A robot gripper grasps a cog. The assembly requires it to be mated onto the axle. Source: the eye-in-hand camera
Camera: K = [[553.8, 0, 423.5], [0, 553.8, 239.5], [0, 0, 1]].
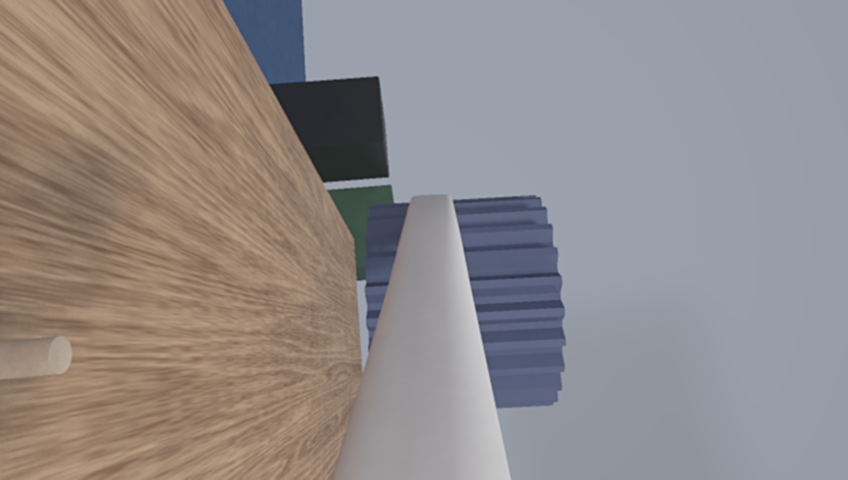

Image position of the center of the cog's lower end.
(378, 307)
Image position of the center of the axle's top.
(60, 354)
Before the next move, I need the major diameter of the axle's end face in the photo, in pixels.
38 px
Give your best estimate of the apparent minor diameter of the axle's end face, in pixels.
23 px
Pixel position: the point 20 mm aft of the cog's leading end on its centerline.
(515, 299)
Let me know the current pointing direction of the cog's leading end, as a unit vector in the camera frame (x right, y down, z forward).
[-1.00, 0.06, 0.01]
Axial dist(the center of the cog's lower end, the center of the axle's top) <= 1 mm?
no
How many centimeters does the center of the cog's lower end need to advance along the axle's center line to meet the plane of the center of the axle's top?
4.38 cm
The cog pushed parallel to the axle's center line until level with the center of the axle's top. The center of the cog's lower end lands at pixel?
(73, 334)
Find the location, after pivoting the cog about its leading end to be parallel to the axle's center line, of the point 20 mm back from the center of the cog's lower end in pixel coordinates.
(513, 295)
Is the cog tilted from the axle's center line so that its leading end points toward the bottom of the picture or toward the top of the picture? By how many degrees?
up, 2°
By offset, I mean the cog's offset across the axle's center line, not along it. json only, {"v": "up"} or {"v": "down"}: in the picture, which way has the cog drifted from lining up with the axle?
{"v": "up"}
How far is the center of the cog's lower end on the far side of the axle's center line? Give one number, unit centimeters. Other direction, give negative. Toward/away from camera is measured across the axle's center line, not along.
0.29
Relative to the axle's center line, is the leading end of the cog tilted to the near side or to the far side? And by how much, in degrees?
far side, 2°
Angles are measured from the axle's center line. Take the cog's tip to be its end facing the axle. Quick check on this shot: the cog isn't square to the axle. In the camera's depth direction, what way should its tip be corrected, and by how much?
Toward the camera, 2°
